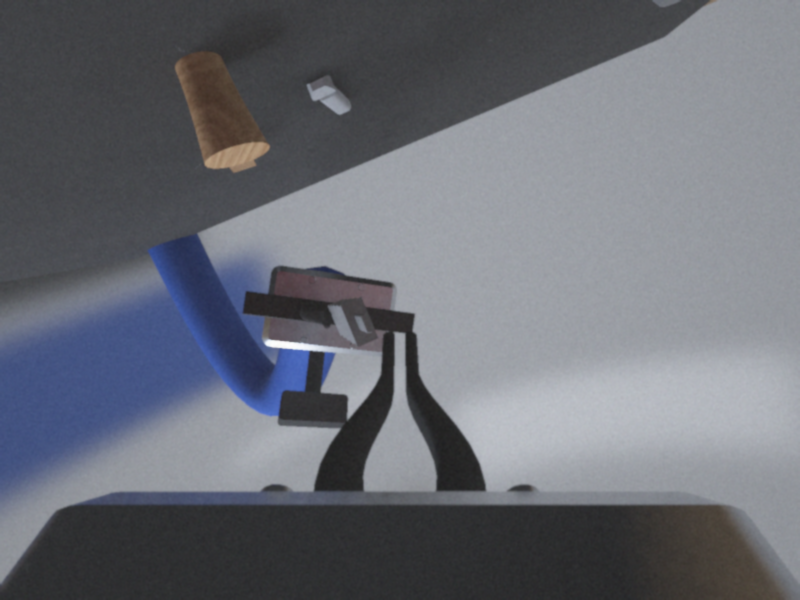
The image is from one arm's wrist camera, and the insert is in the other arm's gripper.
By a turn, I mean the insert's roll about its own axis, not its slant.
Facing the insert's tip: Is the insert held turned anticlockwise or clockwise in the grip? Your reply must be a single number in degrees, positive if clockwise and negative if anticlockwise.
-30
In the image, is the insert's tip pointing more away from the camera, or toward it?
Toward
